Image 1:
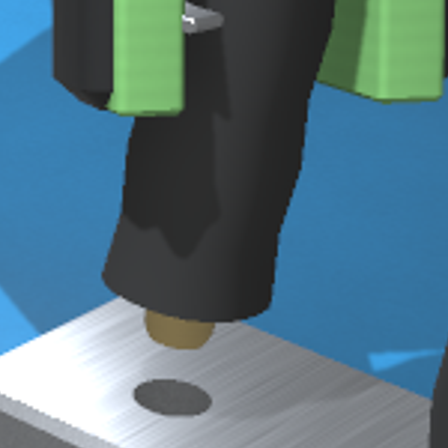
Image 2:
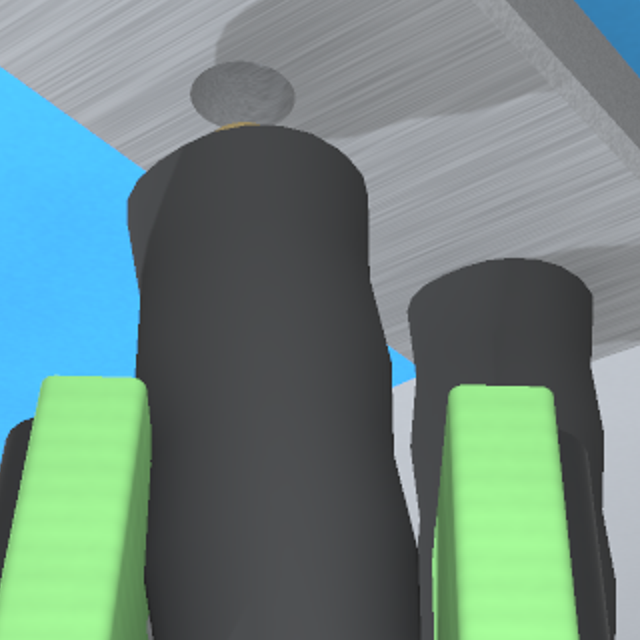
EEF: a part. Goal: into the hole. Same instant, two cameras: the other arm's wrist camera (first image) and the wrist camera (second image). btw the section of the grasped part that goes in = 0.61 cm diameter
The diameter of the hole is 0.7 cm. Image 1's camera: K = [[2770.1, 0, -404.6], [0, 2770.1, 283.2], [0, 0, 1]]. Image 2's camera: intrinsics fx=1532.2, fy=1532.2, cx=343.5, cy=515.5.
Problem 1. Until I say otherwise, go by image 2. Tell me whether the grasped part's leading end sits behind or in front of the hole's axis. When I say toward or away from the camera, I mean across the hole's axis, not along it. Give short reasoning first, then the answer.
Image 2: tip at [242, 148], hole at [242, 97]
Image 1: tip at [175, 338], hole at [172, 397]
Let g be the gap along the axis, d the offset away from image 2's camera, and s the offset to the right in image 2
s ≈ 0.1 mm
In image 2 it looks 3.2 mm out along the axis: 0.77 g + 0.64 d = 3.2
In image 1 it looks 5.3 mm out along the axis: 0.88 g - 0.45 d + 0.13 s = 5.3
Solving: g = 5.3 mm, d = -1.4 mm
Final answer: in front
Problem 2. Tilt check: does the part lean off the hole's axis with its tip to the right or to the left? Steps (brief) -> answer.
Tip at [242, 148]
30 mm back along its center line: [281, 566]
If it were straight, that would be at [228, 581]
The difference has a component of 51.8 px to the right
At about 18.0 px/mm, that's 51.8 / 18.0 = 2.9 mm
Its tail end leans asin(2.9 / 30) = 6° that way, so its tip points to the left
Final answer: left
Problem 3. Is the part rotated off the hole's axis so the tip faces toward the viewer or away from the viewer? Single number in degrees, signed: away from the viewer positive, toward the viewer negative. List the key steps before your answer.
If it were straight, the part would be seen about 52° from end-on
It's seen about 49° from end-on
Its tail end leans 52 - 49 = 3° toward the viewer, so its tip points away from the viewer
Final answer: 3
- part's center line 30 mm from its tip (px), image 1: [243, 16]
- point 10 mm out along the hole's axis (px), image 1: [184, 298]
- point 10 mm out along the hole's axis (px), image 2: [238, 221]
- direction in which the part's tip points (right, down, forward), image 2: [-0.10, -0.88, 0.46]
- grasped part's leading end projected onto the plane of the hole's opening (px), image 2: [244, 83]
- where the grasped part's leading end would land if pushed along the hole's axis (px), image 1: [169, 390]
